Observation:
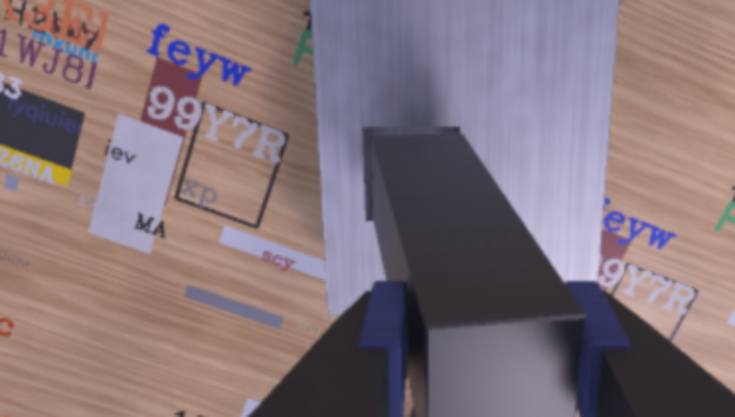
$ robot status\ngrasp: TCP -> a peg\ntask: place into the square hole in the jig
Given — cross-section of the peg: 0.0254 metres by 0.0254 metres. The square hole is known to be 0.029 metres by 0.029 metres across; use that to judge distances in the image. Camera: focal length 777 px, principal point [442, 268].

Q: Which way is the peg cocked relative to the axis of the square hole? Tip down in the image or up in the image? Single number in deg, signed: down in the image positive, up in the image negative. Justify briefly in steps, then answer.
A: Tip at [417, 178]
50 mm back along its center line: [446, 249]
If it were straight, that would be at [416, 233]
The difference has a component of 17.0 px down in the image
At about 4.24 px/mm, that's 17.0 / 4.24 = 4.0 mm
Its back end leans asin(4.0 / 50) = 5° that way, so its tip points up in the image
So: -5
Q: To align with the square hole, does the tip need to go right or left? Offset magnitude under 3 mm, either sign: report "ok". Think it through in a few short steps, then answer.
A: Tip at [417, 178], square hole at [411, 174]
Gap along the axis ≈ 15.1 mm
Pushed straight in, it lands at [417, 166]
Its miss has a component of 5.5 px right
Scale that way ≈ 3.33 px/mm
Offset = 5.5 / 3.33 = 1.7 mm
So: ok
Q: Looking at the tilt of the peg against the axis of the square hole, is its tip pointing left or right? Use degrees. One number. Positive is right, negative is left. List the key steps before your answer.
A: Tip at [417, 178]
50 mm back along its center line: [446, 249]
If it were straight, that would be at [416, 233]
The difference has a component of 29.6 px right
At about 4.48 px/mm, that's 29.6 / 4.48 = 6.6 mm
Its back end leans asin(6.6 / 50) = 8° that way, so its tip points left
So: -8
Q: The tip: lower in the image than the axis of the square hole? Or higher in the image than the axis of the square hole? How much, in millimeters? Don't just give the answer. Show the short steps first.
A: Tip at [417, 178], square hole at [411, 174]
Gap along the axis ≈ 15.1 mm
Pushed straight in, it lands at [417, 166]
Its miss has a component of 8.8 px up in the image
Scale that way ≈ 3.26 px/mm
Offset = 8.8 / 3.26 = 2.7 mm
So: Higher, 2.7 mm
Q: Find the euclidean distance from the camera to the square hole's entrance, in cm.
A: 23.6 cm
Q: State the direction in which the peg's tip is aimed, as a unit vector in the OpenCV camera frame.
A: [-0.16, -0.42, 0.89]
